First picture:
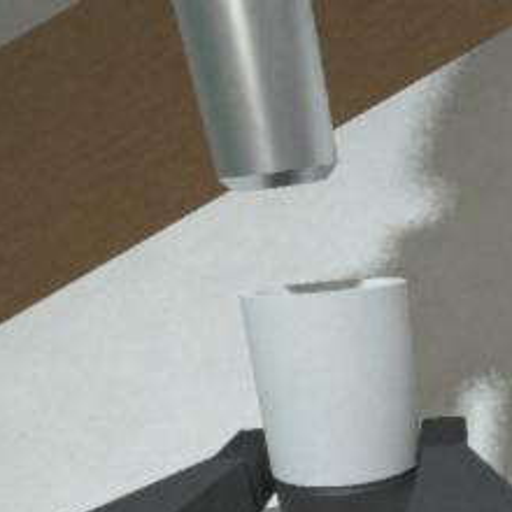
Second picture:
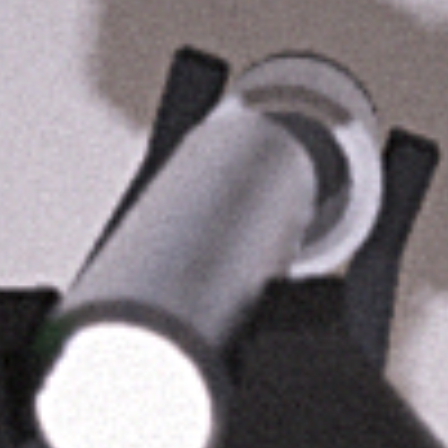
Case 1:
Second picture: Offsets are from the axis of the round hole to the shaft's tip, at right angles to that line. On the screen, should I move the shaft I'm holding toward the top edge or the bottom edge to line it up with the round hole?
bottom

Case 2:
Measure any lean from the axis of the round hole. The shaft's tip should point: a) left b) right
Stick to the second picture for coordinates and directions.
a

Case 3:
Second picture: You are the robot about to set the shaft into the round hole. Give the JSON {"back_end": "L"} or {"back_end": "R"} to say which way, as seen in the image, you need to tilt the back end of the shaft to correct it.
{"back_end": "R"}

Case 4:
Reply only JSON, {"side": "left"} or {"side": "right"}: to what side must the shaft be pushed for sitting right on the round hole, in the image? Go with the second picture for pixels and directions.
{"side": "right"}

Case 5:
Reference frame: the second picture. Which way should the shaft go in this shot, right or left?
It should go right.

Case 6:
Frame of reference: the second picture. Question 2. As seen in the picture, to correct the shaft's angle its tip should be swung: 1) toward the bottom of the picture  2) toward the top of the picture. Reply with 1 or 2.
1

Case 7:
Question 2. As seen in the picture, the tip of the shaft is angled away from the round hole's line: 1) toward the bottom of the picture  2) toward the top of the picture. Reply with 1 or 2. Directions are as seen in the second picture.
2

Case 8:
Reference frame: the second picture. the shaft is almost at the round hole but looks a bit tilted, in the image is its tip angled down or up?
its tip is angled up.
